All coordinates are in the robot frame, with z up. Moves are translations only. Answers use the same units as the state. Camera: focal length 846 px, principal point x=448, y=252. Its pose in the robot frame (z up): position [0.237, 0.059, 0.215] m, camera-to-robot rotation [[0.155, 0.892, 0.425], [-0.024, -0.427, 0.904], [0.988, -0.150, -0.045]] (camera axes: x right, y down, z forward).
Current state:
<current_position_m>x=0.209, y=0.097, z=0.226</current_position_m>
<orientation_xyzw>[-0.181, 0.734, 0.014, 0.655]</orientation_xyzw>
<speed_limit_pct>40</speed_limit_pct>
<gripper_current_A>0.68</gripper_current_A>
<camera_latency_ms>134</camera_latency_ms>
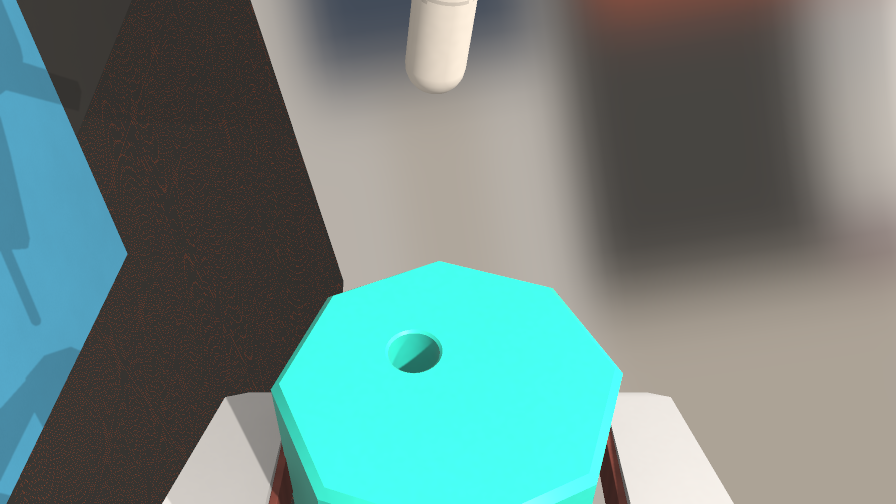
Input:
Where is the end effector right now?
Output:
x=0.209, y=0.097, z=0.226

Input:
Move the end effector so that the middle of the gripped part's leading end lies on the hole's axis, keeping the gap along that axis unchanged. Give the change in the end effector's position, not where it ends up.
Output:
x=0.000, y=0.000, z=-0.002

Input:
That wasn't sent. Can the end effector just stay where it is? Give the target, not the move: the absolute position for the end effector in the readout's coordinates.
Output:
x=0.209, y=0.097, z=0.226
